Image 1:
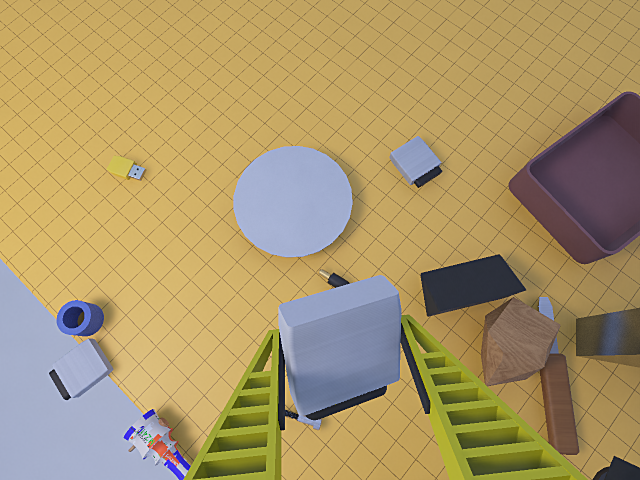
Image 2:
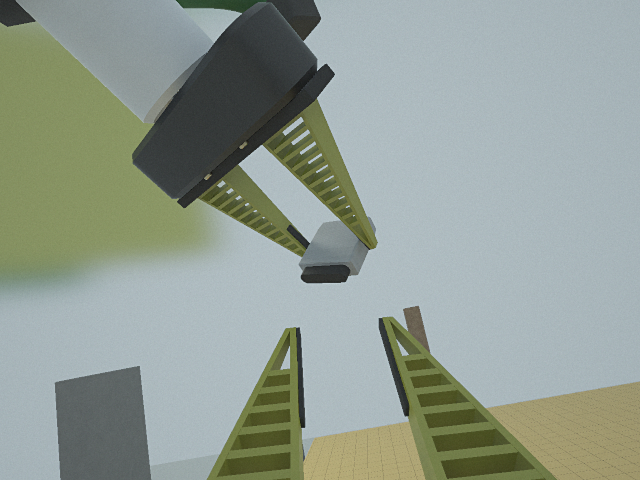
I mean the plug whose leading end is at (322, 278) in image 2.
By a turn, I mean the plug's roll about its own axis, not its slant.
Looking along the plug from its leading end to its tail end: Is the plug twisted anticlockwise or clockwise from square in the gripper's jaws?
Clockwise
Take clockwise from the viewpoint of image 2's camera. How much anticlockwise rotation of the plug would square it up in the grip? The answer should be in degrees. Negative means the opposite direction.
16.6
